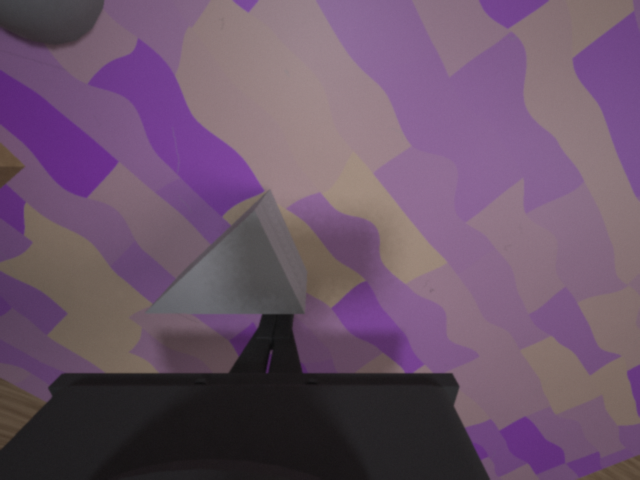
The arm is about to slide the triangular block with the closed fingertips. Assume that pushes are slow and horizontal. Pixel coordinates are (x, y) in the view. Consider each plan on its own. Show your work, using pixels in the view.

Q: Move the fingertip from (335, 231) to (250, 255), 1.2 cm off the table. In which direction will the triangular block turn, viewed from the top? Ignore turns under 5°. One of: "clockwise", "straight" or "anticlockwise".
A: Center of mass: (244, 262)
The line of the push goes through the center of mass.
That leaves almost no lever to turn it.
Answer: straight

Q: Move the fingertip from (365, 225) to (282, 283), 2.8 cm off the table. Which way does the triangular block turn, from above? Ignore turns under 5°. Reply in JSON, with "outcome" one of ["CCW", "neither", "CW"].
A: Center of mass: (244, 262)
Looking along the push, its line passes 1.4 cm left of the center of mass.
Pushing on the left turns it clockwise.
Answer: {"outcome": "CW"}

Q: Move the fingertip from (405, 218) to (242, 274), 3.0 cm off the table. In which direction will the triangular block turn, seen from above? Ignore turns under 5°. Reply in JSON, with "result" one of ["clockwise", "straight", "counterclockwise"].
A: Center of mass: (244, 262)
The line of the push goes through the center of mass.
That leaves almost no lever to turn it.
Answer: {"result": "straight"}

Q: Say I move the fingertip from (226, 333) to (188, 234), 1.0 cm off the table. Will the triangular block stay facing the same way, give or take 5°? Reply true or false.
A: Center of mass: (244, 262)
Looking along the push, its line passes 2.3 cm left of the center of mass.
Pushing on the left turns it clockwise.
Answer: false

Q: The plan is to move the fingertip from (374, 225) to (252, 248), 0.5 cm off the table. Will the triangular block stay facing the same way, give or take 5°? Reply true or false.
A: Center of mass: (244, 262)
The line of the push goes through the center of mass.
That leaves almost no lever to turn it.
Answer: true
